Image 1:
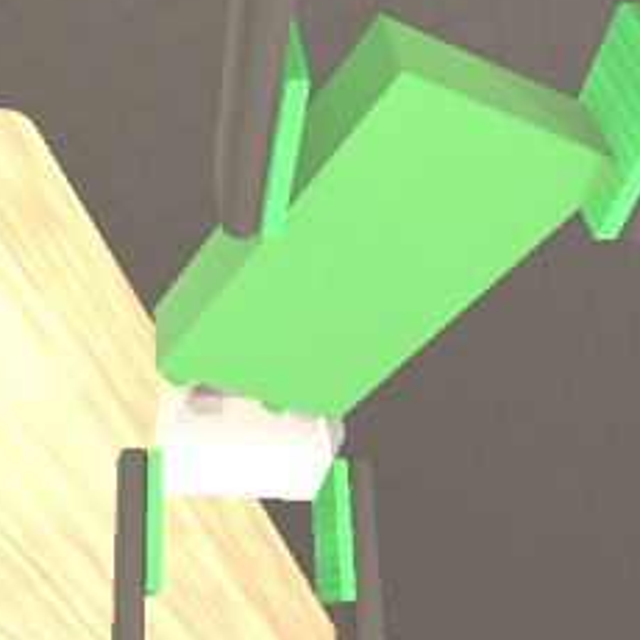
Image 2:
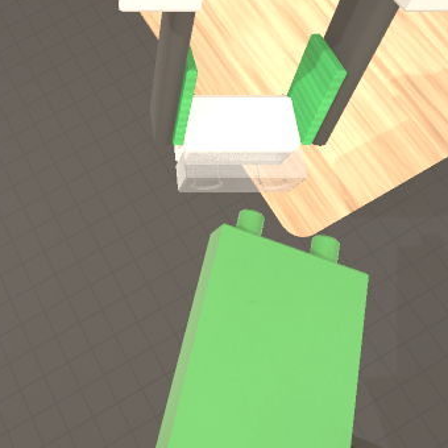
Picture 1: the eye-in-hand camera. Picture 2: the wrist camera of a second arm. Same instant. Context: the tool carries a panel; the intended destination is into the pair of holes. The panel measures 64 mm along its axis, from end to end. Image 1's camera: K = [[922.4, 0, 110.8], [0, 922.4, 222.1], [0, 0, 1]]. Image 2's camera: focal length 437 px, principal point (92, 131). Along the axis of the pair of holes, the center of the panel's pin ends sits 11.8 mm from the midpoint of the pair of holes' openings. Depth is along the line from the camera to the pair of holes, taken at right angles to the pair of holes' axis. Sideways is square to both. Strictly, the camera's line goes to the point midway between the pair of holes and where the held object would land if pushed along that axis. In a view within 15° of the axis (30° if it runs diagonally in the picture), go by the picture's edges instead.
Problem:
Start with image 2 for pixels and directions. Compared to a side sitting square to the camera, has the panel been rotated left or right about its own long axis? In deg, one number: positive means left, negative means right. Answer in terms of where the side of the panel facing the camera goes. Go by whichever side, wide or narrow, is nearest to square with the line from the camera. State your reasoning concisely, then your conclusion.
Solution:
Across its leading end, its midline runs from (241, 209) to (338, 242)
Square to the camera, that would run from (238, 213) to (343, 238)
So it's rolled about 19° right
Final answer: -19

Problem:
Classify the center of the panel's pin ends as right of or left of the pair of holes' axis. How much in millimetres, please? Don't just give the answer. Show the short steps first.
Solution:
Leading end at (288, 225), pair of holes at (240, 185)
Gap along the axis ≈ 11.8 mm
Pushed straight in, it lands at (279, 177)
Its miss has a component of 40.2 px right
Scale that way ≈ 4.26 px/mm
Offset = 40.2 / 4.26 = 9.4 mm
Final answer: 9.4 mm right

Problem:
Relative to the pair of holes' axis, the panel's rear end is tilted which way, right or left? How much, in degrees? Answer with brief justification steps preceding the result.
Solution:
Leading end at (288, 225)
30 mm back along its center line: (263, 362)
If it were straight, that would be at (316, 373)
The difference has a component of 51.6 px left
At about 5.3 px/mm, that's 51.6 / 5.3 = 9.7 mm
Its rear end leans asin(9.7 / 30) = 19° that way, so its leading end points right
Final answer: 19° left

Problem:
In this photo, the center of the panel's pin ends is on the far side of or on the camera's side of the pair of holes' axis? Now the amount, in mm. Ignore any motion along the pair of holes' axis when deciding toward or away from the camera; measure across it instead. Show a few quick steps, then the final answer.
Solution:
Image 2: leading end at (288, 225), pair of holes at (240, 185)
Image 1: leading end at (224, 388), pair of holes at (254, 399)
Let g be the gap along the axis, d the offset away from image 2's camera, and s the offset to the right in image 2
s ≈ 9.4 mm
In image 2 it looks 10.3 mm out along the axis: 0.96 g + 0.29 d - 0.01 s = 10.3
In image 1 it looks -5.0 mm across the axis (right is positive): -0.67 d - 0.74 s = -5.0
Solving: g = 11.7 mm, d = -2.9 mm
Final answer: 2.9 mm to the camera's side

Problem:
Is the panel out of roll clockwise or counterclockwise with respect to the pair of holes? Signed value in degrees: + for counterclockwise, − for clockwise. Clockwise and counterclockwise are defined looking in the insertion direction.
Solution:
0

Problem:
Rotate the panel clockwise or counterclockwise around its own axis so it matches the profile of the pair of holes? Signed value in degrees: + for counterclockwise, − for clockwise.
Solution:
0
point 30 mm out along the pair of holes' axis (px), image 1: (290, 285)
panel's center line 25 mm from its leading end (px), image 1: (311, 295)
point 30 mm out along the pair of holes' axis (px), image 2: (258, 311)
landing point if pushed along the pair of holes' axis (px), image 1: (212, 429)

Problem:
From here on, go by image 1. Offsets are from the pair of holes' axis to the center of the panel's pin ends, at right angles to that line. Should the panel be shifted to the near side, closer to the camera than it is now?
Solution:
No

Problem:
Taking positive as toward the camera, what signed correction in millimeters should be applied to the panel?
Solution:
-8.5 mm

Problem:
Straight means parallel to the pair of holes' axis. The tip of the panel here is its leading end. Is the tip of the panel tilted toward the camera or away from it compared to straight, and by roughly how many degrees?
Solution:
Toward the camera, 7°

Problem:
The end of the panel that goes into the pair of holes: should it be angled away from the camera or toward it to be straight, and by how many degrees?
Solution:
Away from the camera, 7°
